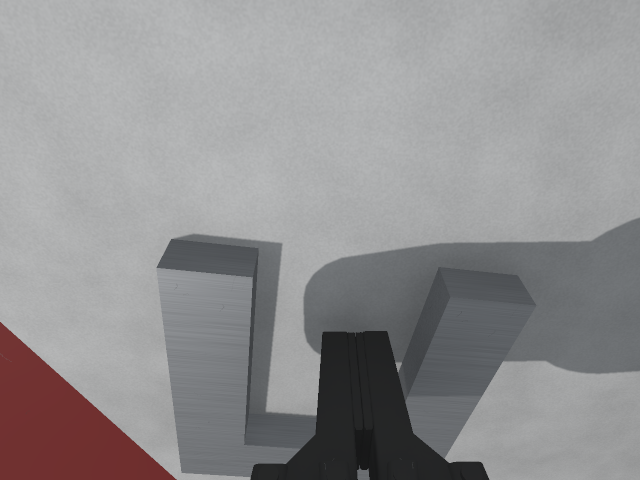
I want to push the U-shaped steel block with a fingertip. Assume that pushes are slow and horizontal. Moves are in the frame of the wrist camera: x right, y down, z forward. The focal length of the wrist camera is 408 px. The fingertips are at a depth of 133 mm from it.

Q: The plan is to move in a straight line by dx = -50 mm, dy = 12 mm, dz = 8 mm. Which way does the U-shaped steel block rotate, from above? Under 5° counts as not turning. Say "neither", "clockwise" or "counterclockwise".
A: counterclockwise
